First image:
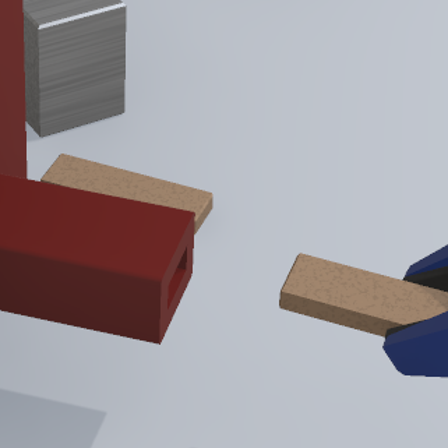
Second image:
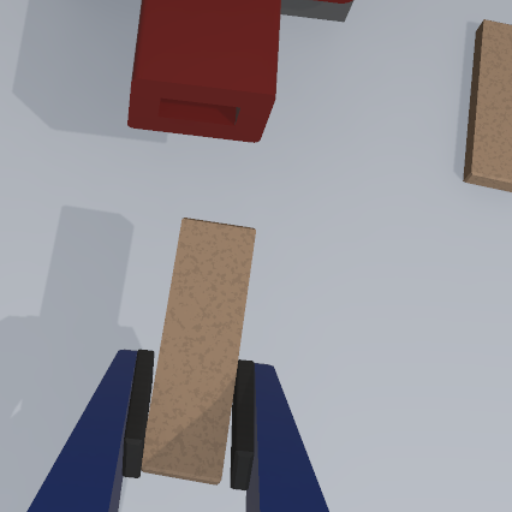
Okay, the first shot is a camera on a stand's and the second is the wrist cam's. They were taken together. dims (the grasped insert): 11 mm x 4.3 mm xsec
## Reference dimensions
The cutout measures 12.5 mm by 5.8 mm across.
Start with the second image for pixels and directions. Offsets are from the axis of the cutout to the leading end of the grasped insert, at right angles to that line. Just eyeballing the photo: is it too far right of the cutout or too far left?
It's too far right.
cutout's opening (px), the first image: (177, 277)
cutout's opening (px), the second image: (198, 112)
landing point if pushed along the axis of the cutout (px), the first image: (184, 258)
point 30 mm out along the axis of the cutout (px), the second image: (181, 291)
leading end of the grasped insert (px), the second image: (218, 227)
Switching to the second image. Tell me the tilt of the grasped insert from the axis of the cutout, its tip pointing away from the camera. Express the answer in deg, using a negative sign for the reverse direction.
-1
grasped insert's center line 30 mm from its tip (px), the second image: (187, 426)
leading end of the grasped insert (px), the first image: (288, 279)
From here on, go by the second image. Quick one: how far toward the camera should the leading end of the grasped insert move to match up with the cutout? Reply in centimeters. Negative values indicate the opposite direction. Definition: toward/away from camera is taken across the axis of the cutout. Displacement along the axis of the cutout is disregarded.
-0.1
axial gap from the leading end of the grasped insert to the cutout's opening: 2.0 cm
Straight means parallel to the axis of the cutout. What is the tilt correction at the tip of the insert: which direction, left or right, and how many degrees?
Left, 4°
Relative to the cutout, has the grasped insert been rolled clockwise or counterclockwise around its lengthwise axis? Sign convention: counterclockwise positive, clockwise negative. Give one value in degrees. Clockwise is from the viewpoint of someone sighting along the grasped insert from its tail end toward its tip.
4
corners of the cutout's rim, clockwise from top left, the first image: (187, 245), (186, 269), (167, 310), (168, 285)
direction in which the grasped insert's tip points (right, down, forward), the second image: [0.17, -0.92, 0.35]
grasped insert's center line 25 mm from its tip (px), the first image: (421, 316)
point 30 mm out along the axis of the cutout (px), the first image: (337, 310)
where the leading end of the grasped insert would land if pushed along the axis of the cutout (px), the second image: (227, 112)
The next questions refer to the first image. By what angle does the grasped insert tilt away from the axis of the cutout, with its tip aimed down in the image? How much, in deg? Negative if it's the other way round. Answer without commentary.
-4
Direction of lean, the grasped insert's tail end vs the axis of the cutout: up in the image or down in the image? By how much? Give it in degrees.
down, 4°
